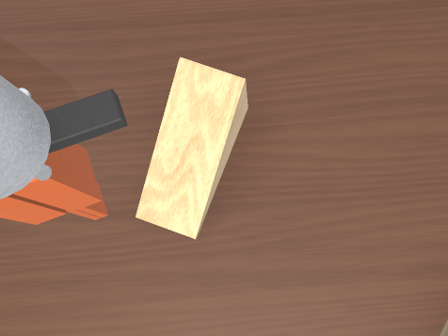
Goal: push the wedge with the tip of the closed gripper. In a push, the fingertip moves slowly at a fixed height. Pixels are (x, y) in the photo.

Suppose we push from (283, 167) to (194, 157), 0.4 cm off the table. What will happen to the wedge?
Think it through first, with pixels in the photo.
In the photo, it goes mostly left.
The center of mass is at (198, 135). Projected to the push's height, it's at (200, 140).
The push's line passes below the center of mass.
Pushing left, below the center of mass, turns it clockwise.
Answer: It slides, and turns clockwise by about 35° (seen from above).
